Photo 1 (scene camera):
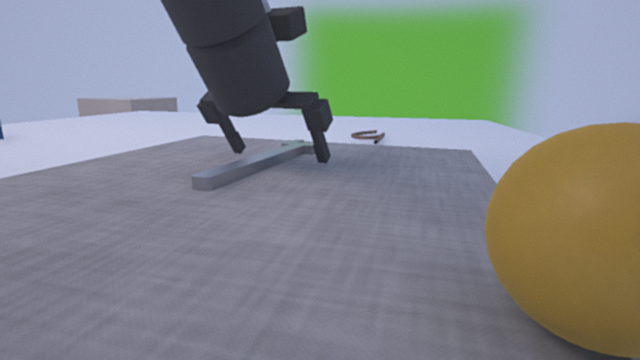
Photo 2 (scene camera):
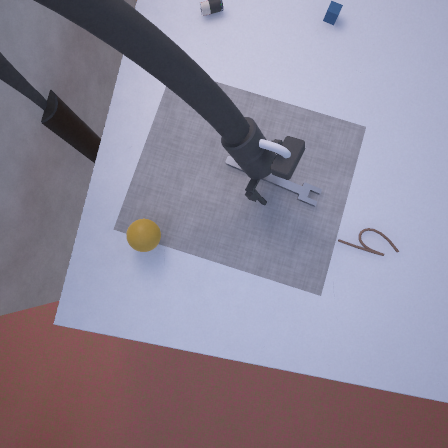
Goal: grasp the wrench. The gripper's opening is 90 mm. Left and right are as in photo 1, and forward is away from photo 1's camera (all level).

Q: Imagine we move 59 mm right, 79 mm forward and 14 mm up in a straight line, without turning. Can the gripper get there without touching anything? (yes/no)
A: yes
